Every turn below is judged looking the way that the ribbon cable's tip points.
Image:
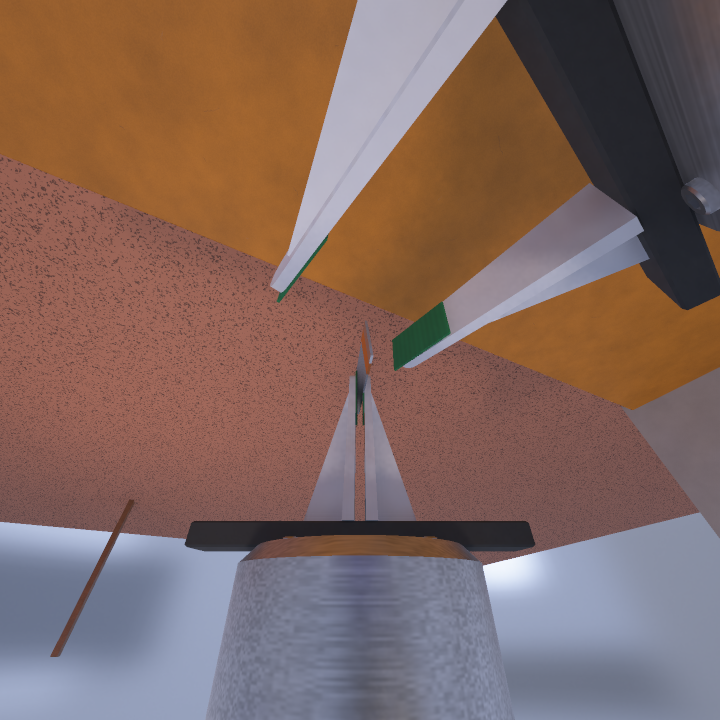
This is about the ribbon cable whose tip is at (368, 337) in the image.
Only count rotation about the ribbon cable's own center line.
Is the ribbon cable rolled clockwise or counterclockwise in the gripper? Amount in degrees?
clockwise, 7 degrees
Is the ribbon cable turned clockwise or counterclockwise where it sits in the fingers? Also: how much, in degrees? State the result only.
clockwise, 7 degrees
